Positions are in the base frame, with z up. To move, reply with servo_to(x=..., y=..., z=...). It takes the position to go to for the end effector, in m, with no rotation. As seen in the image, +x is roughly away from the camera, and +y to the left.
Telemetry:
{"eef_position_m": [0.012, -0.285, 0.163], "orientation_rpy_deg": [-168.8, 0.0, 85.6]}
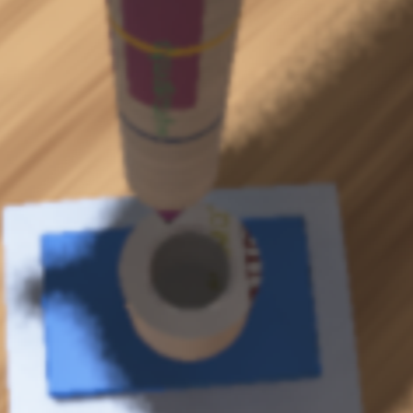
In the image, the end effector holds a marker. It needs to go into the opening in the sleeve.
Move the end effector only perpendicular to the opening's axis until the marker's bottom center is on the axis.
servo_to(x=0.003, y=-0.289, z=0.163)
